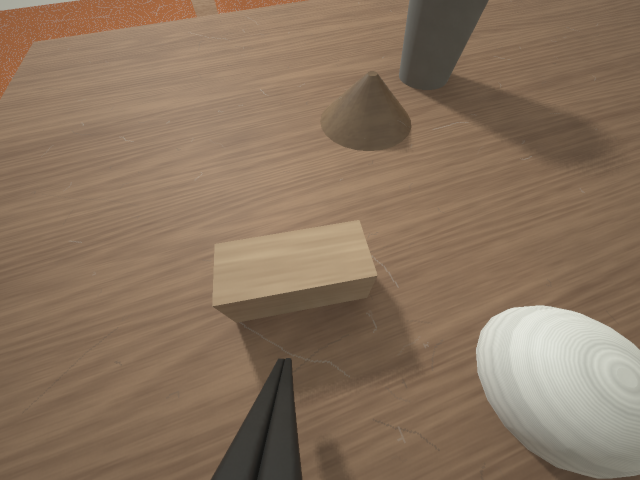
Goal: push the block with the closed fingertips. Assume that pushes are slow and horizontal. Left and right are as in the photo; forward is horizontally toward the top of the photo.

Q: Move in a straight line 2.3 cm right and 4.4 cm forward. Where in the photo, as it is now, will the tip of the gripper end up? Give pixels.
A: [343, 261]

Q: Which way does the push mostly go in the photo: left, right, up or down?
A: up

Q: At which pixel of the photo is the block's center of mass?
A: [296, 272]

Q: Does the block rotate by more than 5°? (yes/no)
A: yes

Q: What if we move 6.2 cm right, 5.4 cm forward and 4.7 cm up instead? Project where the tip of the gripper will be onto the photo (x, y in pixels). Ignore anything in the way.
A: [473, 165]
